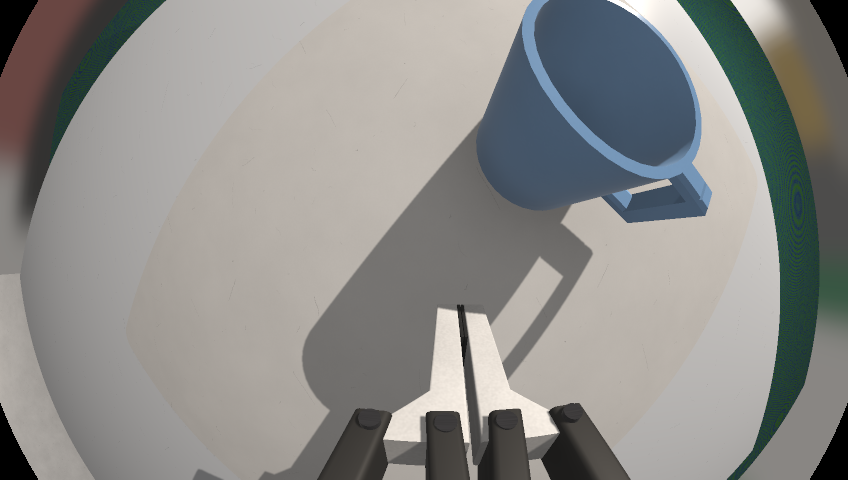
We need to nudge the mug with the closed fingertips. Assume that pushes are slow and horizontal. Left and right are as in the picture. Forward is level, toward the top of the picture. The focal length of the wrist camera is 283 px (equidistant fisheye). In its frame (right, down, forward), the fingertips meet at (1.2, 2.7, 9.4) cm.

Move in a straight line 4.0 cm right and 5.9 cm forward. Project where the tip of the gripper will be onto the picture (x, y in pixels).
(564, 155)

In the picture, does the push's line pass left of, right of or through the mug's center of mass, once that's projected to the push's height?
Through it

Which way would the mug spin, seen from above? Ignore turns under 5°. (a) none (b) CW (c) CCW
a

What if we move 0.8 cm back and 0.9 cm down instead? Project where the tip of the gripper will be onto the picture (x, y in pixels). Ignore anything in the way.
(456, 332)
